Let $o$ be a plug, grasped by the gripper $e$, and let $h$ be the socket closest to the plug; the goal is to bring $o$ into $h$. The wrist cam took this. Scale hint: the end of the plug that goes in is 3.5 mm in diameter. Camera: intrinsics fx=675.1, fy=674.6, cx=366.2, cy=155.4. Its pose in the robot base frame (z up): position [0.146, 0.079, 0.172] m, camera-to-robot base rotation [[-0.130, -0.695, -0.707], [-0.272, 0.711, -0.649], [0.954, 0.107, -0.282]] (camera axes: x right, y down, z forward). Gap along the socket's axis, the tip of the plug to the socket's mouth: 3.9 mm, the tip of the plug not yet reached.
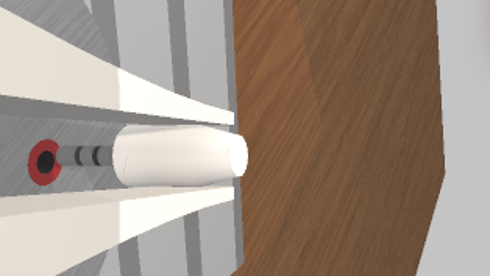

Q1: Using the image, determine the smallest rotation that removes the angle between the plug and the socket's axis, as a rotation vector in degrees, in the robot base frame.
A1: [-6, -2, 0]
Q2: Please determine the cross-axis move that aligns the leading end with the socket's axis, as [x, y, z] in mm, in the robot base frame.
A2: [-1.9, 0.4, 0.0]
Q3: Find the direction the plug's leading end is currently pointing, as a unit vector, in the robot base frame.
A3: [-0.04, 0.11, -0.99]
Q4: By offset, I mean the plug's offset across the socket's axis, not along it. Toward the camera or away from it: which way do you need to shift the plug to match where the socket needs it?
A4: Away
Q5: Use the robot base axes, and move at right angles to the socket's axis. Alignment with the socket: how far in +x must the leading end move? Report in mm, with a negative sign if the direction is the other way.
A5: -1.9
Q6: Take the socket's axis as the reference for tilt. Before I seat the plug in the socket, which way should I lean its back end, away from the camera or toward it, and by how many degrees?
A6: Toward the camera, by 2 degrees.
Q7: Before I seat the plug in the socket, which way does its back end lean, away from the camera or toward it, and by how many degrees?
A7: Away from the camera, by 2 degrees.
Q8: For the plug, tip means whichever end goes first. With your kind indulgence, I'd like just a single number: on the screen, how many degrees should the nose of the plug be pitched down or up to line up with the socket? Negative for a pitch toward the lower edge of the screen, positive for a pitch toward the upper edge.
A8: +6°
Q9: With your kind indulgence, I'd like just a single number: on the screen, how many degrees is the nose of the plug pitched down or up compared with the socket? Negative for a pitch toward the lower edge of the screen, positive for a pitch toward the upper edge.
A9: -6°
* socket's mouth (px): [45, 162]
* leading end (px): [60, 155]
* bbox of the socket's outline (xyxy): [36, 150, 54, 174]
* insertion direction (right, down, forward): [-0.95, -0.11, 0.28]
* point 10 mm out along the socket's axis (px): [92, 168]
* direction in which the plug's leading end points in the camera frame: [-0.97, 0.00, 0.24]
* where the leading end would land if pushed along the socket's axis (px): [42, 153]
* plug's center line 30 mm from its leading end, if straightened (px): [211, 175]
